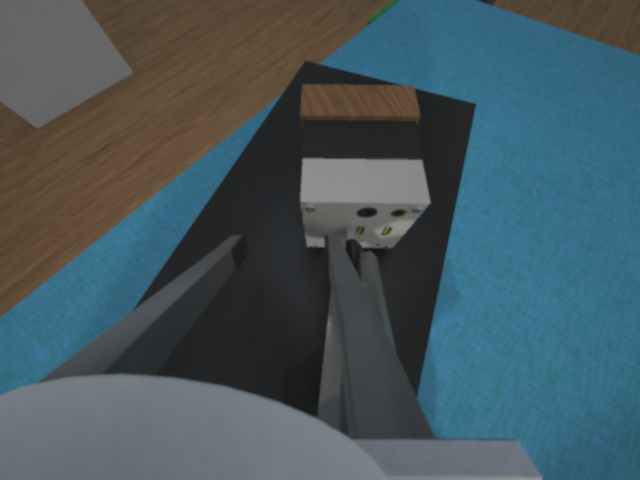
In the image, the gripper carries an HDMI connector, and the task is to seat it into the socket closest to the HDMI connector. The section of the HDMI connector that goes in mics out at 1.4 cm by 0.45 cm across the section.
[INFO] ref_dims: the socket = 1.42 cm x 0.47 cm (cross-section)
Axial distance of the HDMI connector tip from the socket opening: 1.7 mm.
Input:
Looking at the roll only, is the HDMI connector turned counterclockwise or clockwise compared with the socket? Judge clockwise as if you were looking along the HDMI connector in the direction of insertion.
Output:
Counterclockwise
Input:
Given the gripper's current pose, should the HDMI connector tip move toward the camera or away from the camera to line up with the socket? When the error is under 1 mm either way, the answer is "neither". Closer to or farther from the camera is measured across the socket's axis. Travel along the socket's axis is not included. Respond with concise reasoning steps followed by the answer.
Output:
Tip at (353, 231), socket at (359, 230)
Gap along the axis ≈ 1.7 mm
Pushed straight in, it lands at (353, 229)
Its miss has a component of 1.6 px toward the camera
Scale that way ≈ 0.59 px/mm
Offset = 1.6 / 0.59 = 2.7 mm
=> Away
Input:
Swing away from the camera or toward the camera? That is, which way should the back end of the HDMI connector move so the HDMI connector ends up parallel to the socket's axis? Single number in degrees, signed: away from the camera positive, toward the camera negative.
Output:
0
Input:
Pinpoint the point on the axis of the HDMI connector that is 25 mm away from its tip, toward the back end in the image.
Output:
(355, 265)
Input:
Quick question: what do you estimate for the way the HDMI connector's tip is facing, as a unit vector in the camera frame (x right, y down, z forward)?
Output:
[0.02, -0.92, 0.39]
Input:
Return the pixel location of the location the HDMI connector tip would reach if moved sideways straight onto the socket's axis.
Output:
(360, 233)
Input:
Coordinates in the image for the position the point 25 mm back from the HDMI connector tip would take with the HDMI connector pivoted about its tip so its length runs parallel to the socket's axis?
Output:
(355, 265)
